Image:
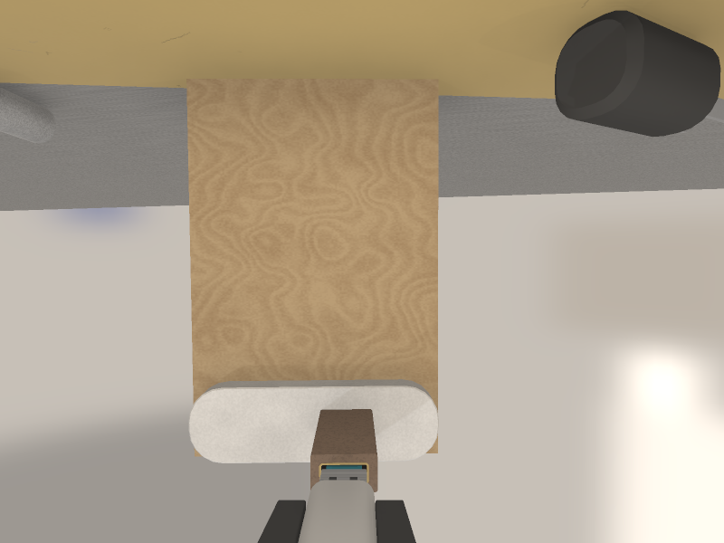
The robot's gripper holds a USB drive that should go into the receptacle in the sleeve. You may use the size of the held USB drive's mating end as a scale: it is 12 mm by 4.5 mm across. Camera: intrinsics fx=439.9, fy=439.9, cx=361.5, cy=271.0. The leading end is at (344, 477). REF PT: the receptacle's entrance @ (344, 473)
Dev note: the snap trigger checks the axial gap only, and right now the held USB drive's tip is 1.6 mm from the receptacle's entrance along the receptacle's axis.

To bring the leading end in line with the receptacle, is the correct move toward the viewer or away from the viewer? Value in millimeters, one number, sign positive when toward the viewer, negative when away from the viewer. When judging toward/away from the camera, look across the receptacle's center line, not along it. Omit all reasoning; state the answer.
0.1

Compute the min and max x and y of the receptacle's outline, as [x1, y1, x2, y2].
[321, 464, 367, 482]

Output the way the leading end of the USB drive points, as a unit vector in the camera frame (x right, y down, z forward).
[0.00, 0.00, 1.00]

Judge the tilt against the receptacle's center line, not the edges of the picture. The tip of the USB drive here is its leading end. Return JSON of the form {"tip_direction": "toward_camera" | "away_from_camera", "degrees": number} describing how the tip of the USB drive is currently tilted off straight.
{"tip_direction": "away_from_camera", "degrees": 2}

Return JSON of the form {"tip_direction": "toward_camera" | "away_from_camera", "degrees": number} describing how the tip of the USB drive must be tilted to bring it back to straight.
{"tip_direction": "toward_camera", "degrees": 2}

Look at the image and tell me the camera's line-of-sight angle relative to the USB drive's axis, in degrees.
25 degrees

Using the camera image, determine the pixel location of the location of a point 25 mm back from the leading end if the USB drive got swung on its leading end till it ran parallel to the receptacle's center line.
(341, 537)

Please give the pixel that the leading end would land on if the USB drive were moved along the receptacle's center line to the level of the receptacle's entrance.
(344, 474)

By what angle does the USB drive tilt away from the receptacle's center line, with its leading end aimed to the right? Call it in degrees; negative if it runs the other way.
1

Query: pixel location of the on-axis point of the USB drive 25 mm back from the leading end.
(339, 533)

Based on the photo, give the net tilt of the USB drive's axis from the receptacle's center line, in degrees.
2 degrees
